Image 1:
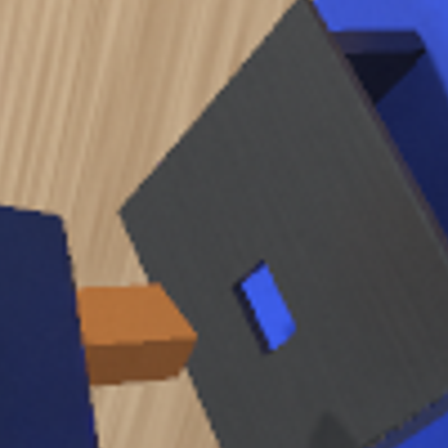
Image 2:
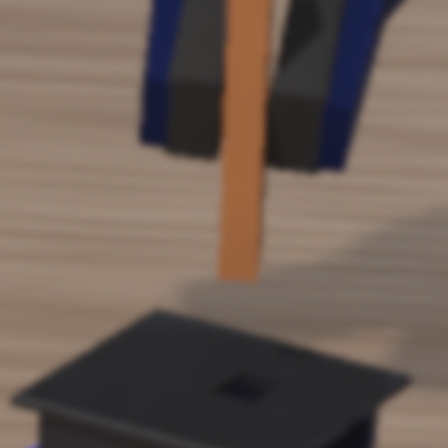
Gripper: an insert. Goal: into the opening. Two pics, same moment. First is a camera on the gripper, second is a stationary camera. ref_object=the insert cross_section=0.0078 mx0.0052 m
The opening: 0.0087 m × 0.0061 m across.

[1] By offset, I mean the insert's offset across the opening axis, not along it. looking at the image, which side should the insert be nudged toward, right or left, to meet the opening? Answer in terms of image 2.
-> right
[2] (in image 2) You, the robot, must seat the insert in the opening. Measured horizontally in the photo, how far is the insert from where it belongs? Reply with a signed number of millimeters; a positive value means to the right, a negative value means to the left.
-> -2.4 mm
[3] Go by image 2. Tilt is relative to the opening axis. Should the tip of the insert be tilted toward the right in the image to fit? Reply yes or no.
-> no
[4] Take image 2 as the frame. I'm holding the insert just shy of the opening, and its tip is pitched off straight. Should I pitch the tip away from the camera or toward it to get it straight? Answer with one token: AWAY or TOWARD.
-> TOWARD
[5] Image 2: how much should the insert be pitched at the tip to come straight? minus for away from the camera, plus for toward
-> +5°
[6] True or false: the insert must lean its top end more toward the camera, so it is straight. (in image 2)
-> False
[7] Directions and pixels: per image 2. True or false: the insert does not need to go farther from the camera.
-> True
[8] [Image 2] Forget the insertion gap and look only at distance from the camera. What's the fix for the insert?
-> Move it toward the camera.
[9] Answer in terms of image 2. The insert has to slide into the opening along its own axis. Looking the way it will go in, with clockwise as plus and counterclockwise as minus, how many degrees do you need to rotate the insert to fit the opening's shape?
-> +22°
